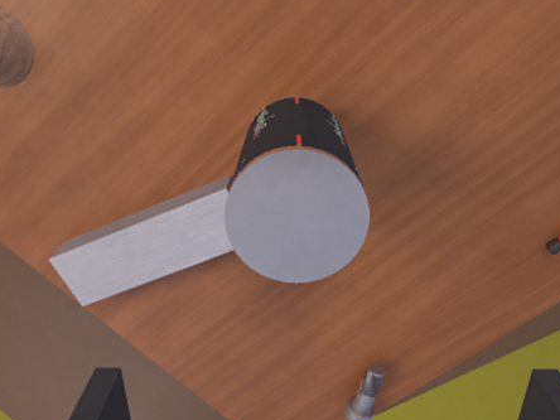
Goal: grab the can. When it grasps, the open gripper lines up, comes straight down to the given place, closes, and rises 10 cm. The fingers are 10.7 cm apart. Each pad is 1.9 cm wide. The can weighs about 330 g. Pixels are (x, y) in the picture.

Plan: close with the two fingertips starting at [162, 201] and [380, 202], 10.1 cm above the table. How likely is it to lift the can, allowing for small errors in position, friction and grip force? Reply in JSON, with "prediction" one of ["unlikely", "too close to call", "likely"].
{"prediction": "likely"}
